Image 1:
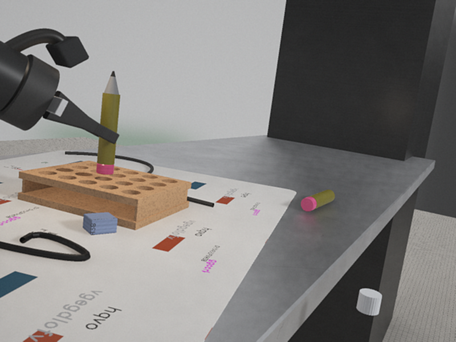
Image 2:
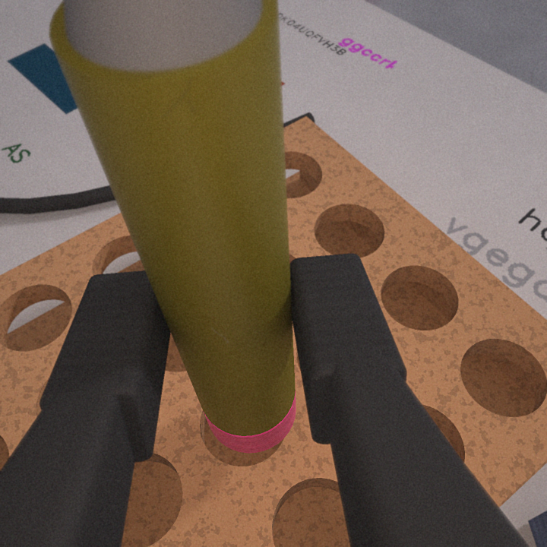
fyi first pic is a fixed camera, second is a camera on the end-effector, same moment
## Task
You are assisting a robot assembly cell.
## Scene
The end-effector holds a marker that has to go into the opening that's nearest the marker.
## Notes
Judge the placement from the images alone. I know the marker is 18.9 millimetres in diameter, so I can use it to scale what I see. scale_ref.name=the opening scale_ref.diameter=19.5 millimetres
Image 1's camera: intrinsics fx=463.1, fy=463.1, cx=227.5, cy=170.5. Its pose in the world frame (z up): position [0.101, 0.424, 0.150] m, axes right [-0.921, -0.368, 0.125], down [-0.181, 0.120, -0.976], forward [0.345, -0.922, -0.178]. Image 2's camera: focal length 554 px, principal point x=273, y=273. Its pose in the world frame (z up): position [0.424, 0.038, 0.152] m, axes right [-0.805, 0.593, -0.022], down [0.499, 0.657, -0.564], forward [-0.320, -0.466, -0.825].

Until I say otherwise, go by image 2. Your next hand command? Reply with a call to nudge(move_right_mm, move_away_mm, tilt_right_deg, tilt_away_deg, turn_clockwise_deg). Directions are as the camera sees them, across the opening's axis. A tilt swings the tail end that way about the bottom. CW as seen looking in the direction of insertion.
nudge(-2.2, 0.2, 1, -1, 0)
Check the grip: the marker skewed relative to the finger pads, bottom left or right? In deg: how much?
Right, 1.5°
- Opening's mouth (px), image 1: x=103, y=178
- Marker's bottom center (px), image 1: x=104, y=173
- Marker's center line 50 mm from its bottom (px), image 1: x=108, y=128
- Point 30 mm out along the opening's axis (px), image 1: x=105, y=152
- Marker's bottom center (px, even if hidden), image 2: x=251, y=409
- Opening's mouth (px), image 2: x=243, y=421
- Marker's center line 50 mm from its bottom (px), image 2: x=222, y=275
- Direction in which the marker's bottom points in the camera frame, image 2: [0.05, 0.58, 0.82]
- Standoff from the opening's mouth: 7 mm
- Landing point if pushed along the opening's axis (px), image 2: x=253, y=420
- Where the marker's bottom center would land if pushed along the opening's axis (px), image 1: x=104, y=179
